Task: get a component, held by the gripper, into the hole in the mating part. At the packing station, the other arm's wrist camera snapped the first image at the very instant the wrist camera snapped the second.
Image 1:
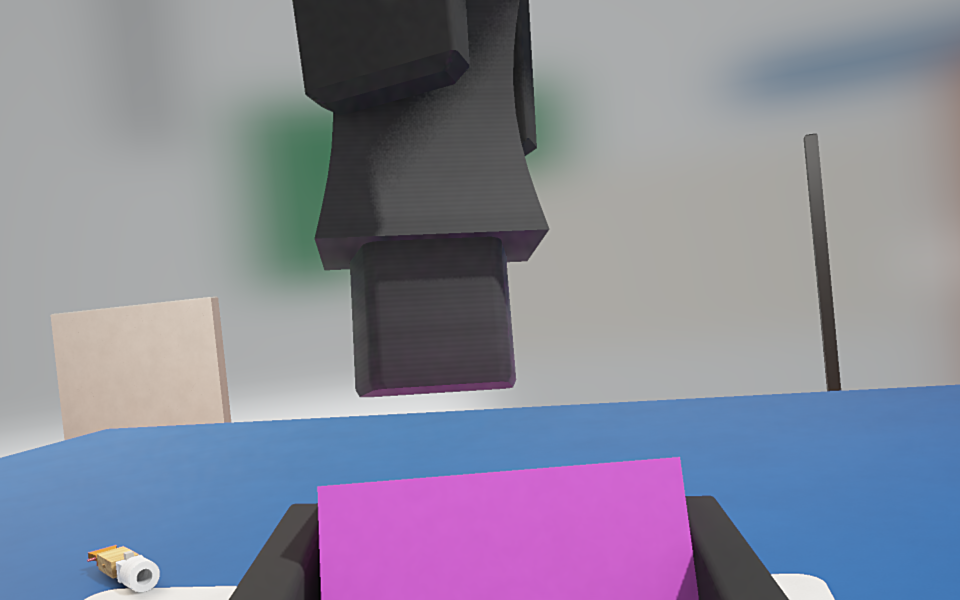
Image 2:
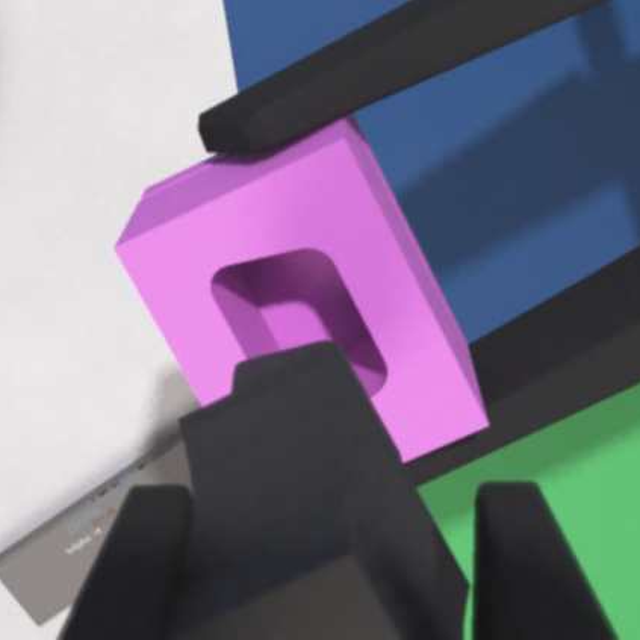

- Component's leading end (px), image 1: (439, 389)
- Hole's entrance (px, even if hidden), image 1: (489, 474)
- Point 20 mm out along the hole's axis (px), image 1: (475, 299)
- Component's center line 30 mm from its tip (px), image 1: (423, 139)
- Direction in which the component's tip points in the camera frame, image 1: [0.07, 0.98, -0.19]
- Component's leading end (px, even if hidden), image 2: (323, 420)
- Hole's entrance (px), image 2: (304, 338)
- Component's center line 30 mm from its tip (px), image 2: (332, 596)
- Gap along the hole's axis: 1.0 cm
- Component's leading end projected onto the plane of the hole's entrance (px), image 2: (323, 377)
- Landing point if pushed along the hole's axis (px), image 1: (445, 478)

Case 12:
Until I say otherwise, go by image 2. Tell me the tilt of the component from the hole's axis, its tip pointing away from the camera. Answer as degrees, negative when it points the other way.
1

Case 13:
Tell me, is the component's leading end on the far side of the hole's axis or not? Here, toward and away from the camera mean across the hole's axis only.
Yes

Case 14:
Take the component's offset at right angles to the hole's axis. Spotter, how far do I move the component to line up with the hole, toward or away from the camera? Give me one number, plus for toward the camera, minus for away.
+4 mm

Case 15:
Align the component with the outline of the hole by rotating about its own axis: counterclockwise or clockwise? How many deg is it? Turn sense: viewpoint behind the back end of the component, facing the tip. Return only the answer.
Clockwise, 1°

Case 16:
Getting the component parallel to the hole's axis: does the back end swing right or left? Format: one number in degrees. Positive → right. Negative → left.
-2

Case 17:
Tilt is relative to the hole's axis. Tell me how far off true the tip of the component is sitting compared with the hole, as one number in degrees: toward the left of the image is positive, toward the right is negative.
2°
